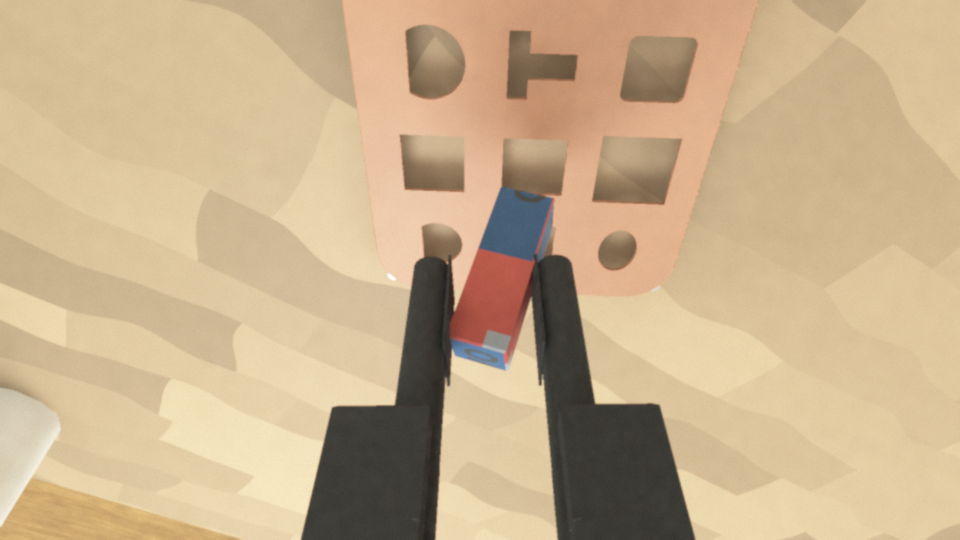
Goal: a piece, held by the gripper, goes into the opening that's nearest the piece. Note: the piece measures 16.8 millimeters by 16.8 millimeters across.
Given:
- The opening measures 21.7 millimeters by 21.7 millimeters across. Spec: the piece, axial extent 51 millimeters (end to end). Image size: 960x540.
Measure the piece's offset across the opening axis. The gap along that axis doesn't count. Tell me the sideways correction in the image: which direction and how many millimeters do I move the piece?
Right, 2.3 mm
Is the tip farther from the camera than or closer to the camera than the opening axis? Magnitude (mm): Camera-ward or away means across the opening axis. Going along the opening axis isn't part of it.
farther, 0.8 mm
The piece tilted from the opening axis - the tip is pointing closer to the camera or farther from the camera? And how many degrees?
closer, 22°
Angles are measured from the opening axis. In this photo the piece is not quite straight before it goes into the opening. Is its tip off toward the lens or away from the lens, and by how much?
Toward the lens, 22°
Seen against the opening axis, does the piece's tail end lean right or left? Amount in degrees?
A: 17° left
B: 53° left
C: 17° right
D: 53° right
A
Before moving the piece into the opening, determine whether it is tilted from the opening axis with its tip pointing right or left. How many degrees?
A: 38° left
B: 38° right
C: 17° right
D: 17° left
C
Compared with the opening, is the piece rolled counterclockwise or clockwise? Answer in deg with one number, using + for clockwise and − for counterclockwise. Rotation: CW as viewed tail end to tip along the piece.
-1
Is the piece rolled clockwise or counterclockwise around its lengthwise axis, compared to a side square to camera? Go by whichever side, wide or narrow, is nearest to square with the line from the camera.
counterclockwise
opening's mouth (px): (533, 168)
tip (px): (527, 206)
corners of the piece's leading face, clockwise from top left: (503, 186), (552, 197), (551, 225), (505, 214)
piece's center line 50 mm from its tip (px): (478, 351)
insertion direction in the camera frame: [0.05, -0.65, 0.76]
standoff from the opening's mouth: 22.4 mm
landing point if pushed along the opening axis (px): (526, 170)
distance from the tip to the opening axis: 2.5 mm
